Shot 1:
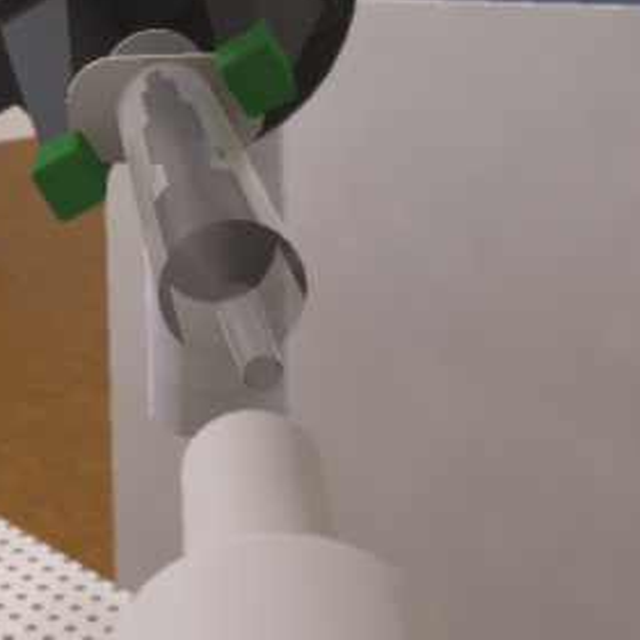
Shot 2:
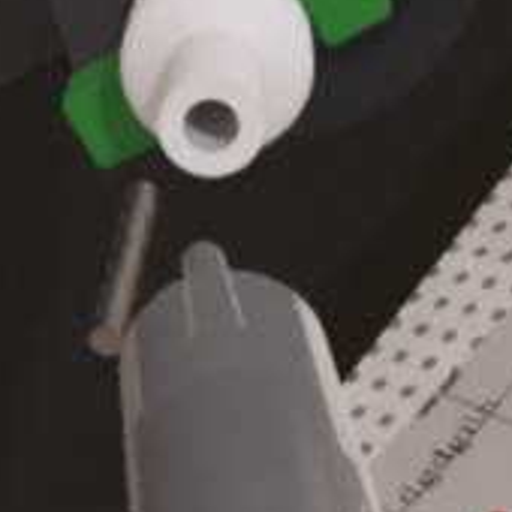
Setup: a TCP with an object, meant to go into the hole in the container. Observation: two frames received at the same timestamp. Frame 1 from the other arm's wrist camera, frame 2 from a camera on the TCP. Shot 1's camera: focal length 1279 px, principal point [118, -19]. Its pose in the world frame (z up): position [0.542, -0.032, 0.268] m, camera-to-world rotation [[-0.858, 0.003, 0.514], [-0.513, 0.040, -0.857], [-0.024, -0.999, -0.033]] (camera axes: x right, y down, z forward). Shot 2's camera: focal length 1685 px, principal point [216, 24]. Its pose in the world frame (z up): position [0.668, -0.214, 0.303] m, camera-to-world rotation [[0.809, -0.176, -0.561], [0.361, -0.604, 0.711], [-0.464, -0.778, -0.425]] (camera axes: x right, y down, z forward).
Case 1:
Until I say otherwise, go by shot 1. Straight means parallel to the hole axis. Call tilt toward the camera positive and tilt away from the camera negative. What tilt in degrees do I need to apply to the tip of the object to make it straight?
-4.1°
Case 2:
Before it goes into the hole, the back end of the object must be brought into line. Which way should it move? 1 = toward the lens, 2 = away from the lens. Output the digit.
1
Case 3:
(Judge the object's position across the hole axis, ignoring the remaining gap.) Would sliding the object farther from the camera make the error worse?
Yes
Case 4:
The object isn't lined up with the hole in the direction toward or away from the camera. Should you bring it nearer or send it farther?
Nearer
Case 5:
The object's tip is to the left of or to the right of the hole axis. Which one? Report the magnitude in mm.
1.9 mm right
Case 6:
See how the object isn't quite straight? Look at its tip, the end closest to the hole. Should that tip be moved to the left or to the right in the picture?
Left
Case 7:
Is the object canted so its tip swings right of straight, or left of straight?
Right
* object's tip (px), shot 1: [263, 373]
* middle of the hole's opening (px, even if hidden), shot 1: [251, 472]
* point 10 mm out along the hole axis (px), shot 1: [242, 391]
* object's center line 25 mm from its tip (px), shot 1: [221, 260]
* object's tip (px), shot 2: [203, 261]
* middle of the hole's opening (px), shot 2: [211, 126]
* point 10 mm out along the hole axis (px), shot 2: [207, 163]
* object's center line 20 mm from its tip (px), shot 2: [227, 384]
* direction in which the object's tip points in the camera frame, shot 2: [-0.09, -0.29, 0.95]
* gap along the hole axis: 19.4 mm
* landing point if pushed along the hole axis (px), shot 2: [210, 177]
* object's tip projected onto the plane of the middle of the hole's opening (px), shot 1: [286, 525]
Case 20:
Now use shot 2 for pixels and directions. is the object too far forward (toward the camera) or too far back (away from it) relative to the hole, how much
too far back, 4.9 mm
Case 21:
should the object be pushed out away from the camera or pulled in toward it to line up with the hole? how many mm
pulled in toward the camera, 4.9 mm
